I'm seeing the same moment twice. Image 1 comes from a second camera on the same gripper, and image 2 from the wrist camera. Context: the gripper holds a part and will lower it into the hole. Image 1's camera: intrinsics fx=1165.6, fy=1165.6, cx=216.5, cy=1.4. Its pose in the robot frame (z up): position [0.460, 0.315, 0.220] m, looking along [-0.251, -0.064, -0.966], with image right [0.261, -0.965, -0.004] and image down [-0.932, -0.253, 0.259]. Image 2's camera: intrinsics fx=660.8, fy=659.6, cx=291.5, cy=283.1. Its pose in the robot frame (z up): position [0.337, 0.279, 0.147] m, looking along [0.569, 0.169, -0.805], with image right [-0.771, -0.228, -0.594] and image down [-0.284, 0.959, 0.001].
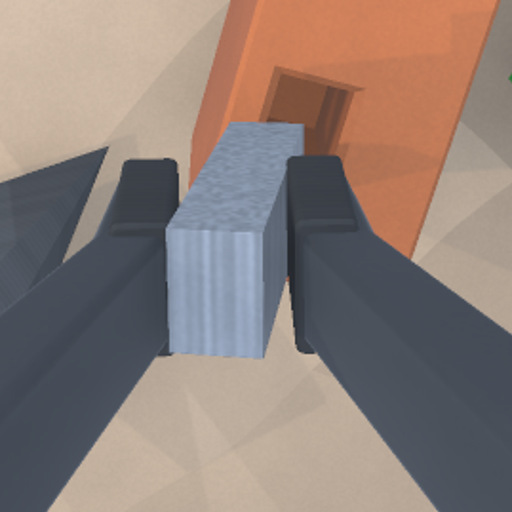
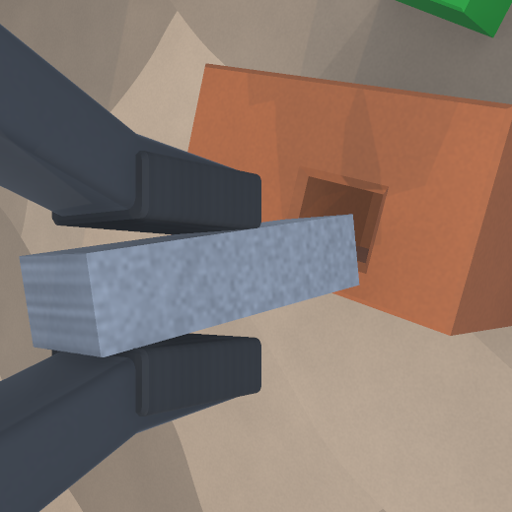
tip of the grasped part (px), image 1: (267, 170)
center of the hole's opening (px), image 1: (304, 132)
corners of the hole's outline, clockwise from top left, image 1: (281, 76), (355, 95), (326, 186), (253, 168)
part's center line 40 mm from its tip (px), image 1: (222, 276)
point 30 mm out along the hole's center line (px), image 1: (320, 217)
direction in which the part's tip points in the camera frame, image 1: [0.17, -0.16, 0.97]
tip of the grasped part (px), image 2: (319, 250)
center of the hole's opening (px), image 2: (331, 217)
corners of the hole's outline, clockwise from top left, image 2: (303, 175), (378, 193), (361, 263), (288, 239)
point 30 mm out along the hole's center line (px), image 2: (209, 199)
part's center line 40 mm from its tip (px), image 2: (97, 295)
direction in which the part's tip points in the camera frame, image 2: [0.66, -0.16, 0.73]
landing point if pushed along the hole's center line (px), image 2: (345, 252)
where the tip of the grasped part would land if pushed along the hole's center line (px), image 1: (265, 149)

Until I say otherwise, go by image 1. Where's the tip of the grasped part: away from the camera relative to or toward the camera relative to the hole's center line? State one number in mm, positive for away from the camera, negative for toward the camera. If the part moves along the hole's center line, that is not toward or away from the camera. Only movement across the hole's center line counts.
2

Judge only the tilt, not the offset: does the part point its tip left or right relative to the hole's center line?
right

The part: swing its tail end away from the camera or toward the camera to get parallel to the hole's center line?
away

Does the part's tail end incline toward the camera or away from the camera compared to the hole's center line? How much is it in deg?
toward, 7 deg

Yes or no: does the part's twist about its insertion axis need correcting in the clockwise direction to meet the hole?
Yes

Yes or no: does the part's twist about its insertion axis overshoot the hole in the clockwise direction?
No
